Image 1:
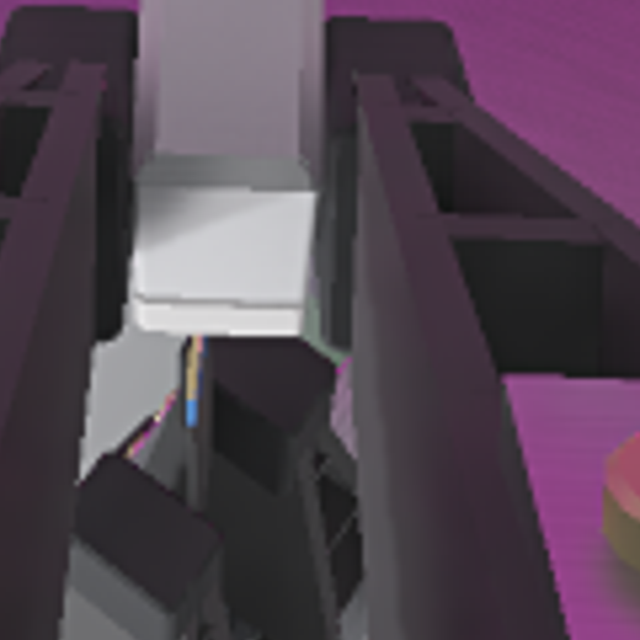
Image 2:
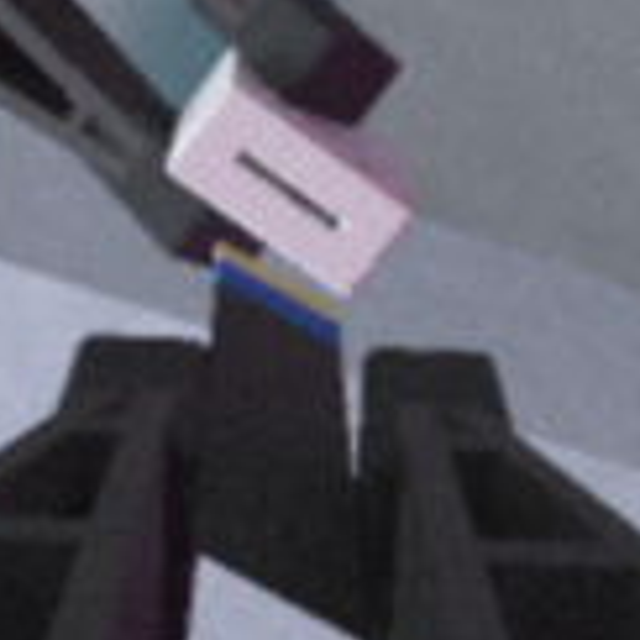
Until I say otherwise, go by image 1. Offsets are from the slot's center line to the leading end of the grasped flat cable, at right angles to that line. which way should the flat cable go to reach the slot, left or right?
right
